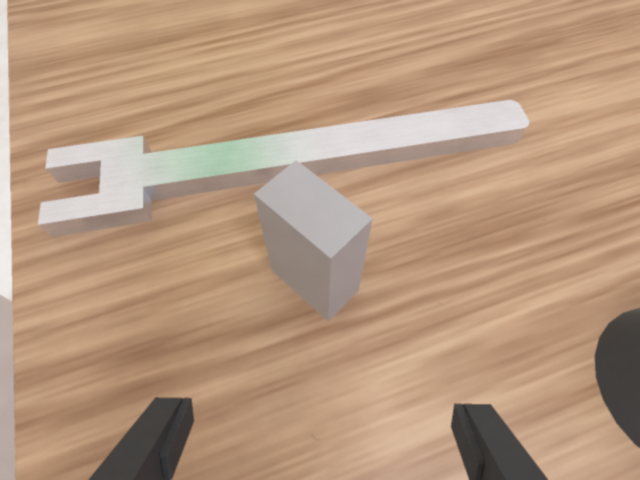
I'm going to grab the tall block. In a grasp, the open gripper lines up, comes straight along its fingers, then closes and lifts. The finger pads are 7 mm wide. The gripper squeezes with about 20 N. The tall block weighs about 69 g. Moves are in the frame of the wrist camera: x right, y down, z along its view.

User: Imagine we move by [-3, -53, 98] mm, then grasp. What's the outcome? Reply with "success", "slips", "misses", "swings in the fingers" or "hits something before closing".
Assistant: success

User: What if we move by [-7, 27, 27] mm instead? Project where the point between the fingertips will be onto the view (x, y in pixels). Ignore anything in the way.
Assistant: [298, 466]

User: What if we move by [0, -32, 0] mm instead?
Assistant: [322, 277]

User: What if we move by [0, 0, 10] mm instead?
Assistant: [322, 397]

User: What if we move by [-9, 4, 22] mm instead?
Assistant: [291, 396]
